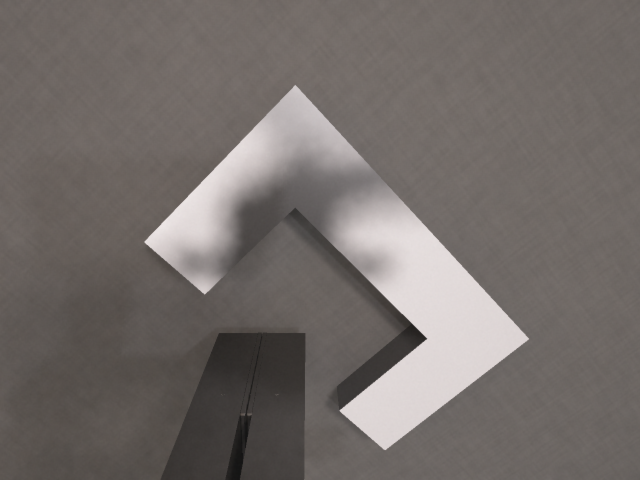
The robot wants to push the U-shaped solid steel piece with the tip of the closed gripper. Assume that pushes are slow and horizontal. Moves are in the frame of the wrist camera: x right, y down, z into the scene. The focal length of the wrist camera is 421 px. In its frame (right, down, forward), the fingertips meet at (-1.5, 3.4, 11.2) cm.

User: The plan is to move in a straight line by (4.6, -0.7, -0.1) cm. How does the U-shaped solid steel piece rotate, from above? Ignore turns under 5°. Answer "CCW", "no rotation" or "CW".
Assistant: CCW
